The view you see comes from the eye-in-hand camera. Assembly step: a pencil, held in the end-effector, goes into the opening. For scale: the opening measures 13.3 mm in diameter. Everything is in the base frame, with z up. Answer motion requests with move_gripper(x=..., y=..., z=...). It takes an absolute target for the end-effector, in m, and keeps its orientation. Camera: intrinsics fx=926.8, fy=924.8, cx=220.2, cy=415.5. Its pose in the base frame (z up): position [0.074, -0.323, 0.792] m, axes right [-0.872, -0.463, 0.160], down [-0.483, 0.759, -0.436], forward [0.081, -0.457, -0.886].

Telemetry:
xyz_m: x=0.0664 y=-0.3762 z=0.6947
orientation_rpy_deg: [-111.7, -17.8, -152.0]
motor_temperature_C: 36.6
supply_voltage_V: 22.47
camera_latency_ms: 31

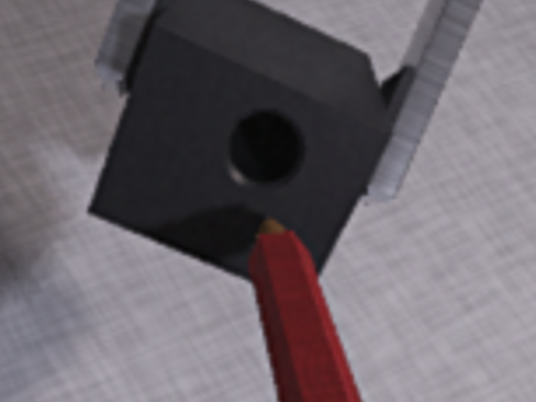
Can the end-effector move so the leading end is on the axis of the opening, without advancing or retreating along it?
move_gripper(x=0.0720, y=-0.3811, z=0.7053)
